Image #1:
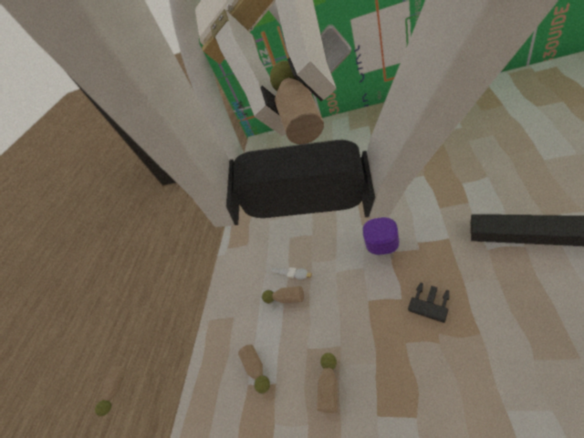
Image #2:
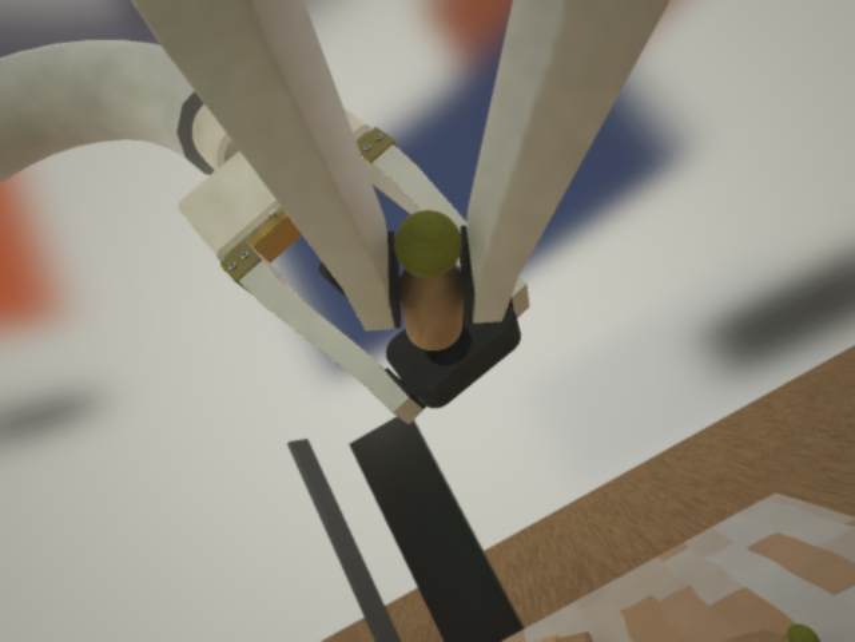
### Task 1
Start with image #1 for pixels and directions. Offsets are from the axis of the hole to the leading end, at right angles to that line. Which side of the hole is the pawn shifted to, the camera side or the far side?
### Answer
The far side, 4.8 mm.
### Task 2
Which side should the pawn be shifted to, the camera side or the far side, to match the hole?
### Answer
The camera side, 4.8 mm.
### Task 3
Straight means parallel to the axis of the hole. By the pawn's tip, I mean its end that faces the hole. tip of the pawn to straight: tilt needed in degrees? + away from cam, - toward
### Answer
+8°
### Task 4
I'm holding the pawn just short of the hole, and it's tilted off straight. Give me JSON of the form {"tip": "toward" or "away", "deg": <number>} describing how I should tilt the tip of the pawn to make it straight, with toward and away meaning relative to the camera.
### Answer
{"tip": "away", "deg": 8}
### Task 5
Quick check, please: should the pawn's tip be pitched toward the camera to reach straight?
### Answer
No
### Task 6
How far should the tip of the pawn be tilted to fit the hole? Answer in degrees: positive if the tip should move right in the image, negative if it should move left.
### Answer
-12°
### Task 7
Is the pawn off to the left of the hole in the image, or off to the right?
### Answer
It's off to the right.
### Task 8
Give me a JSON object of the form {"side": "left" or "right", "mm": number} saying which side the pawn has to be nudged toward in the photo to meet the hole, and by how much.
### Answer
{"side": "left", "mm": 1.9}
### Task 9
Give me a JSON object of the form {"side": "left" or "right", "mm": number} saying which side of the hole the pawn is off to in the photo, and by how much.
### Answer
{"side": "right", "mm": 1.9}
